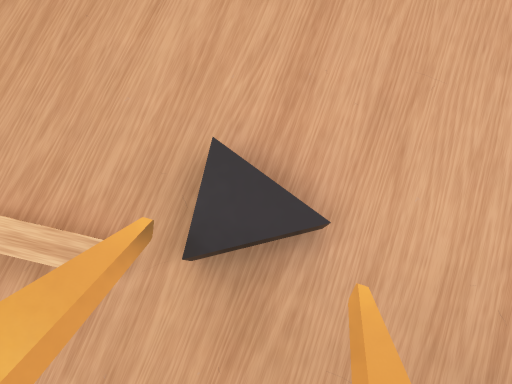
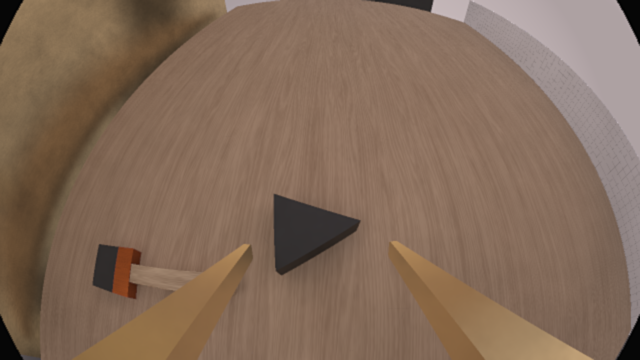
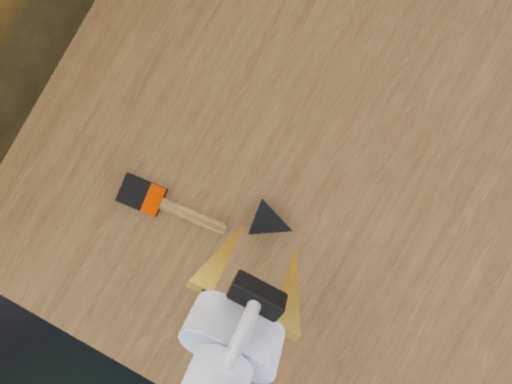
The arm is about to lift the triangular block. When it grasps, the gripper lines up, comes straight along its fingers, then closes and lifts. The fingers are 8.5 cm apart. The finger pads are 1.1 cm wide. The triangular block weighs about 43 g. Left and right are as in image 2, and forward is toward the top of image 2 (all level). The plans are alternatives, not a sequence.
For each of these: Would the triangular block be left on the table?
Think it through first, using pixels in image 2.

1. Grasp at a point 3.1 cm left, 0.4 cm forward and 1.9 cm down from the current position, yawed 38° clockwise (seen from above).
Open fingertips: (237, 217) and (325, 288)
Their height above the table: 2.5 cm
Way in: clear.
The fingers overlap it by 0.4 cm from their tips.
They meet a corner or a slope.
That's too steep for friction to hold.
Answer: Yes

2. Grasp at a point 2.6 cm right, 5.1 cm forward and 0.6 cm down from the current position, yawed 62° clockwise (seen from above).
Open fingertips: (327, 147) and (390, 232)
Their height above the table: 3.7 cm
Way in: clear.
Between the pads: nothing. They close 1.5 cm to the side of it.
Answer: Yes
